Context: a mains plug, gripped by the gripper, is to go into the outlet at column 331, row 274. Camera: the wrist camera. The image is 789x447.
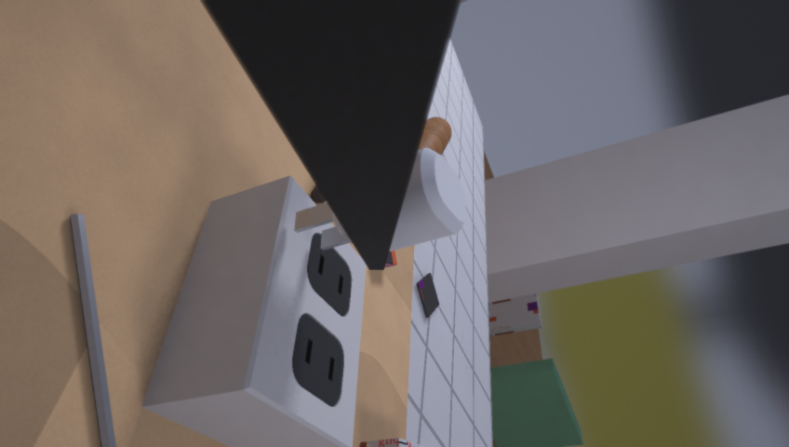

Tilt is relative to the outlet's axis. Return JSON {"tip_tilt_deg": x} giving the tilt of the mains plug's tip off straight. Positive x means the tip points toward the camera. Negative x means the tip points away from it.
{"tip_tilt_deg": -6}

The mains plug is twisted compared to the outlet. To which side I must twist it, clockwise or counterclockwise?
Clockwise

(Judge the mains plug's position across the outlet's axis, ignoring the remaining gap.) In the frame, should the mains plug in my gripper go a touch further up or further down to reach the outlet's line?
down

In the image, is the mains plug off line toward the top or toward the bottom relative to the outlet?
Toward the top

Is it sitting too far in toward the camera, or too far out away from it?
Too far in toward the camera
